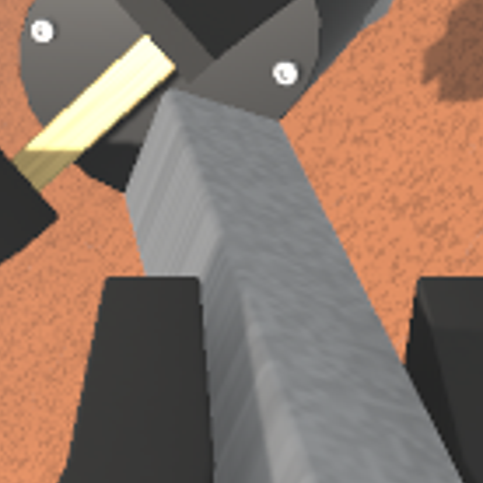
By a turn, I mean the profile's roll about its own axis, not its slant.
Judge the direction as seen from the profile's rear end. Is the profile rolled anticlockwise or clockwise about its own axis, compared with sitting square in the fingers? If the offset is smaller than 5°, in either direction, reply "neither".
clockwise
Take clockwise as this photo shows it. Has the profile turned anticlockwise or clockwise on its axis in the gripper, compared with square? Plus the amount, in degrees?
clockwise, 20°
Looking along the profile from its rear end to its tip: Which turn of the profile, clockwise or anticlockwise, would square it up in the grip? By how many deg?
anticlockwise, 20°
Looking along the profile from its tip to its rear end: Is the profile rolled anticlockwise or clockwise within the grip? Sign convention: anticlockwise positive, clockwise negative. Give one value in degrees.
+20
